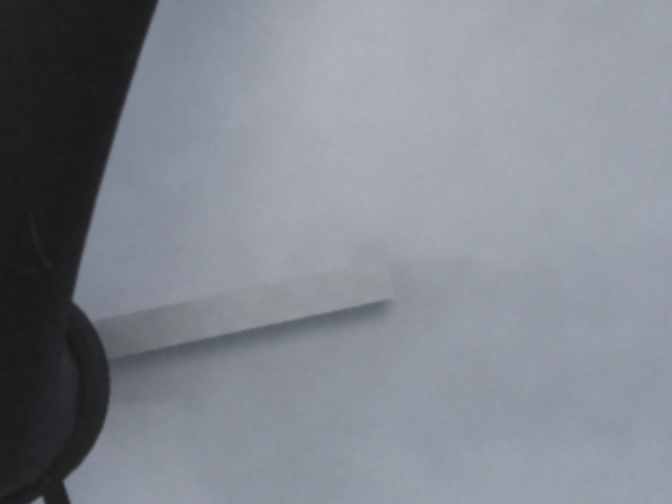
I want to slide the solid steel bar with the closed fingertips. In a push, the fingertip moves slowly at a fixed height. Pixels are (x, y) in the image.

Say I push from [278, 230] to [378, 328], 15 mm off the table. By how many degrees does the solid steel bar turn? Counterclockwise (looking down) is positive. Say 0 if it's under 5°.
-26
